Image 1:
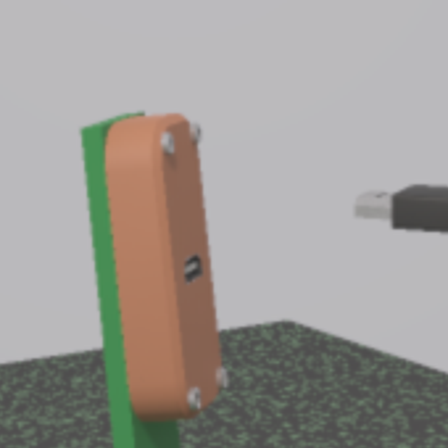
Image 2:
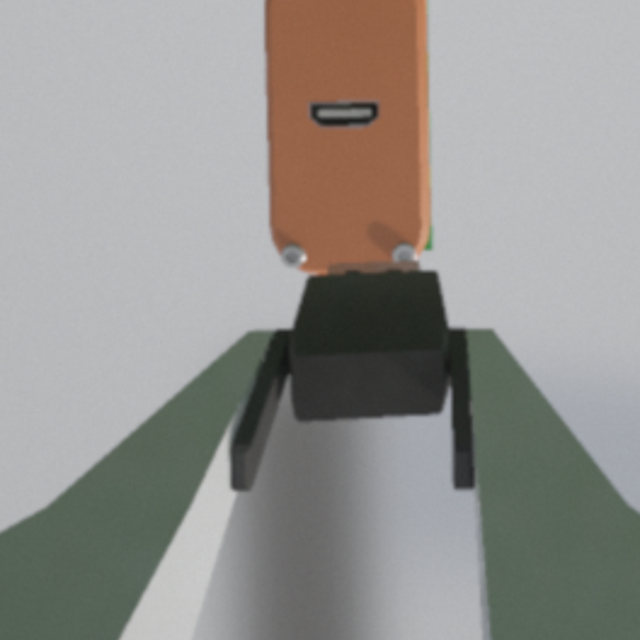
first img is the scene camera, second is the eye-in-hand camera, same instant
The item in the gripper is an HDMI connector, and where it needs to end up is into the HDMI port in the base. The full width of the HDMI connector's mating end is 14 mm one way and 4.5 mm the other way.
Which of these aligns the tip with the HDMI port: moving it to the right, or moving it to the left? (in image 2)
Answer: Left
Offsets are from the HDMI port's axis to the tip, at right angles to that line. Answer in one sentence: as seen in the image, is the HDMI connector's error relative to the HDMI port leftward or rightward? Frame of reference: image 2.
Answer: Its error is rightward.
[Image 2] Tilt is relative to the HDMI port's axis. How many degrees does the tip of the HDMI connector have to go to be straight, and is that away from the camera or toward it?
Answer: 9°, toward the camera
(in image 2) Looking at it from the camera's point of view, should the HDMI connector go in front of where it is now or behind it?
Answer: front
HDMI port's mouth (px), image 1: (193, 267)
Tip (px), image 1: (362, 203)
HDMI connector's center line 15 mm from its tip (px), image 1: (427, 207)
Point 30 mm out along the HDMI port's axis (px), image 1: (318, 259)
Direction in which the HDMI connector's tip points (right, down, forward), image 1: [-0.94, -0.02, 0.34]
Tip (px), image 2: (374, 276)
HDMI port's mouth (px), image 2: (344, 114)
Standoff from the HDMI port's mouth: 43.8 mm
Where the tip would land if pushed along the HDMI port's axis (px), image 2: (392, 174)
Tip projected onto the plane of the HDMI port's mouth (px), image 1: (175, 217)
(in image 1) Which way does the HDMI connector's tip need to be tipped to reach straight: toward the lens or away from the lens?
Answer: Toward the lens, by 3°.
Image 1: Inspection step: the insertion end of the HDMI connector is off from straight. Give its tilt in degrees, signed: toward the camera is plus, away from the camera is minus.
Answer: -3°
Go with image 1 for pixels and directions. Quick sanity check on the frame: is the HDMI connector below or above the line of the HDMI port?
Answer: Above
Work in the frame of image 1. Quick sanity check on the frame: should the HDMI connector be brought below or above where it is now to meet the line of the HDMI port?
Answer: Below
